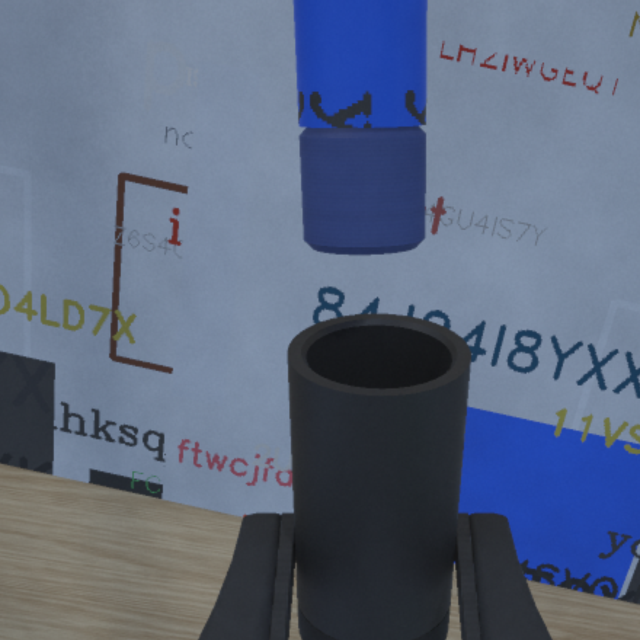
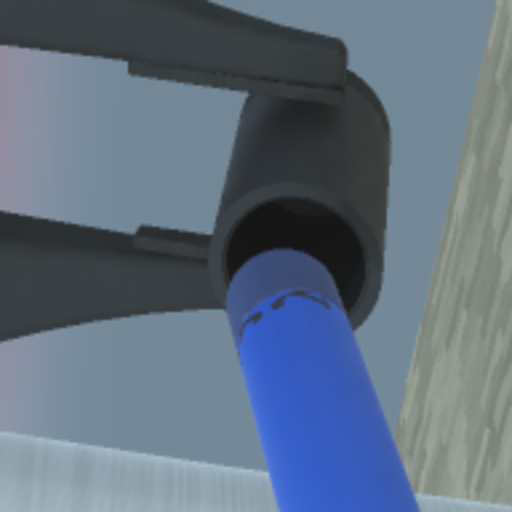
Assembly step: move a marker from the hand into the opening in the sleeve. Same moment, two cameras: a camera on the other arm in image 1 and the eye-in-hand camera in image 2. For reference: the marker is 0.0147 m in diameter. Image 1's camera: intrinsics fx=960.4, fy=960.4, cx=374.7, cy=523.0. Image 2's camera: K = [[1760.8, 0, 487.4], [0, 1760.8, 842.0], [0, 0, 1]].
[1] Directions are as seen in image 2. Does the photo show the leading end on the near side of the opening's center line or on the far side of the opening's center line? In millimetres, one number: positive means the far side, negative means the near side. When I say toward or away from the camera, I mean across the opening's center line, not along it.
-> -1.9

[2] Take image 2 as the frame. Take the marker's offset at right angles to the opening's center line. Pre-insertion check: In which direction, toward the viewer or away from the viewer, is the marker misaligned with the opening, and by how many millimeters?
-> Toward the viewer, 1.9 mm

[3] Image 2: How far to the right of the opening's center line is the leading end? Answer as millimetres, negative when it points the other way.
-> -1.3

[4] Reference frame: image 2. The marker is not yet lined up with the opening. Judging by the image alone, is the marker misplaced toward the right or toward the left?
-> Toward the left

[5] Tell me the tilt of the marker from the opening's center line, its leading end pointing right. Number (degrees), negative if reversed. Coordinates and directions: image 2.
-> -11

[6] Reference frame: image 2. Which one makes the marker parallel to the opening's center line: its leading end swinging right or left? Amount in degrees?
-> 11° right

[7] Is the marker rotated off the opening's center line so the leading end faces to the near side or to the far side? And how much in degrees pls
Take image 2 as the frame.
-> 3° to the far side
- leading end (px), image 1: (364, 246)
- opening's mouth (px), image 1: (379, 351)
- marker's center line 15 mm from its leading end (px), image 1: (362, 111)
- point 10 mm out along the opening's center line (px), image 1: (380, 278)
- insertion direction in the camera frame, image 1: [-0.02, 0.81, 0.59]
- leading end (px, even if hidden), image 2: (281, 300)
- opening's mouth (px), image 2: (295, 268)
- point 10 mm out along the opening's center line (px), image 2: (291, 301)
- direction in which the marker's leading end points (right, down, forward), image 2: [-0.22, -0.65, 0.73]
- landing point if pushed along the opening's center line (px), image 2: (288, 253)
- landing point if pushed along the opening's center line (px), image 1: (363, 354)

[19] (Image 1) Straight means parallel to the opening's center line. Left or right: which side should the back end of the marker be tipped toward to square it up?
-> Right

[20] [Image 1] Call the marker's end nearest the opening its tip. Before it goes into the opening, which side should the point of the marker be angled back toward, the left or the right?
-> It should be angled back toward the left.
